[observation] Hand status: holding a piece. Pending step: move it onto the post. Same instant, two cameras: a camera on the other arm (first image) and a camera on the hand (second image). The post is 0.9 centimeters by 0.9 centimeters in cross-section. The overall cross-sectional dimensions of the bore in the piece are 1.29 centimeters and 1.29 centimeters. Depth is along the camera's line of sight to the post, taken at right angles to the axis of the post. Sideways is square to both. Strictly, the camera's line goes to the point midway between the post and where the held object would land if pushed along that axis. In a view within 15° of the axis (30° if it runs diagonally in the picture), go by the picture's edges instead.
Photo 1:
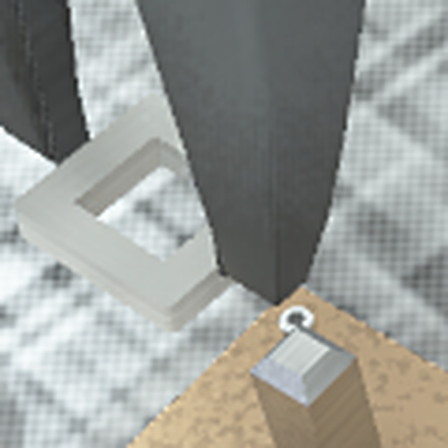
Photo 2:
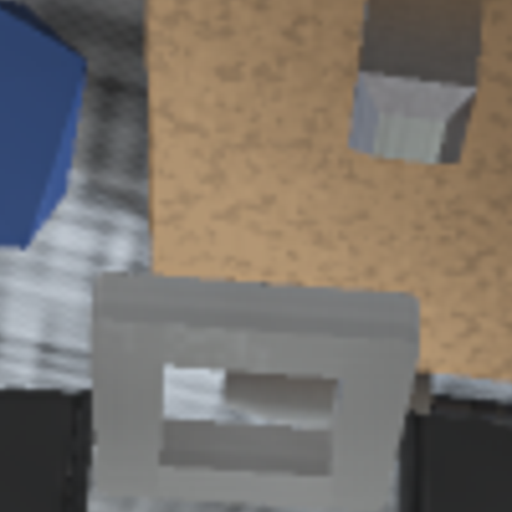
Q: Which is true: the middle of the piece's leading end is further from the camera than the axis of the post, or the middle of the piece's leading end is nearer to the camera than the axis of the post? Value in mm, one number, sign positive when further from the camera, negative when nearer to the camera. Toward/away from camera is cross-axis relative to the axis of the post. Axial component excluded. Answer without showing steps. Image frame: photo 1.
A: +4.9
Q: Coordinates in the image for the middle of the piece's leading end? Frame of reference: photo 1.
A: (165, 226)
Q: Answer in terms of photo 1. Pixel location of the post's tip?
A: (299, 352)
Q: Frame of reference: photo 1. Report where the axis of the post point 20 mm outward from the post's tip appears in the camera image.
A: (261, 232)
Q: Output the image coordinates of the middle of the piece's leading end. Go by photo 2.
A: (250, 374)
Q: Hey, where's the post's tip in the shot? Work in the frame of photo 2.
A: (408, 139)
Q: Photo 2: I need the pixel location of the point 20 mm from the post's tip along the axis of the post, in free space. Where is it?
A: (386, 359)
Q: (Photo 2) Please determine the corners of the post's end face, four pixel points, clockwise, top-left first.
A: (379, 113), (446, 122), (436, 164), (372, 155)
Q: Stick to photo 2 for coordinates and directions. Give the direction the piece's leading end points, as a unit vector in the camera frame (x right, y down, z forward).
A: [0.01, -0.86, 0.52]
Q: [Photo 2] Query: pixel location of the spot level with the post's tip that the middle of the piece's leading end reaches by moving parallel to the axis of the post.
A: (280, 165)
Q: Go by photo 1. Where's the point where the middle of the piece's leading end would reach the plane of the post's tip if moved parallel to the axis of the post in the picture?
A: (208, 344)
